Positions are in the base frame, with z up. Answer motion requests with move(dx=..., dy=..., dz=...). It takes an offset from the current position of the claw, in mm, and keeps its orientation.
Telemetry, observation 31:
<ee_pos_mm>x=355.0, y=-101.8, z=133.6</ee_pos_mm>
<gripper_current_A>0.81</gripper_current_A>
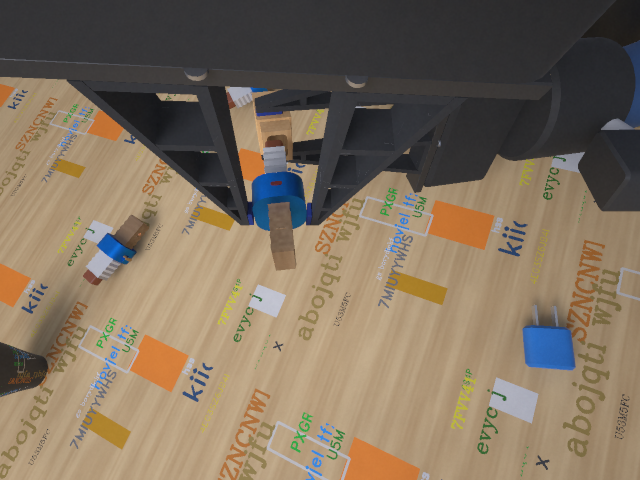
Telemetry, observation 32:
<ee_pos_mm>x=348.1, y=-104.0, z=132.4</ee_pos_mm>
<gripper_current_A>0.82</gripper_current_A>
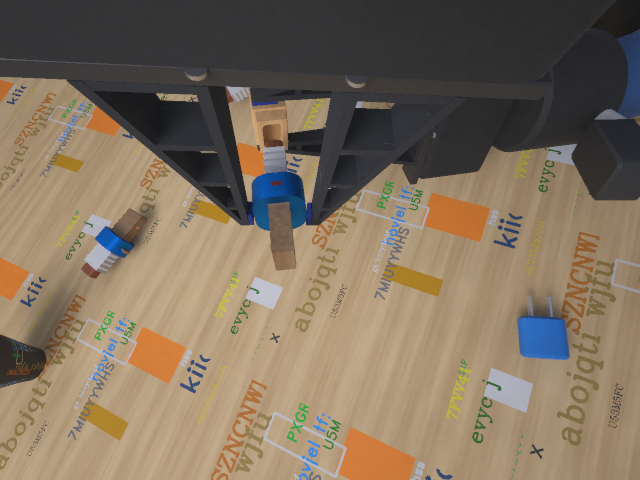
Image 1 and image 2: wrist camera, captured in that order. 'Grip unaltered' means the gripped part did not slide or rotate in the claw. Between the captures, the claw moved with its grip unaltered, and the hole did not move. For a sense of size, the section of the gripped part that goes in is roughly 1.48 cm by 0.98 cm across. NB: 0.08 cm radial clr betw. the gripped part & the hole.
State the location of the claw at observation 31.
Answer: x=355.0, y=-101.8, z=133.6
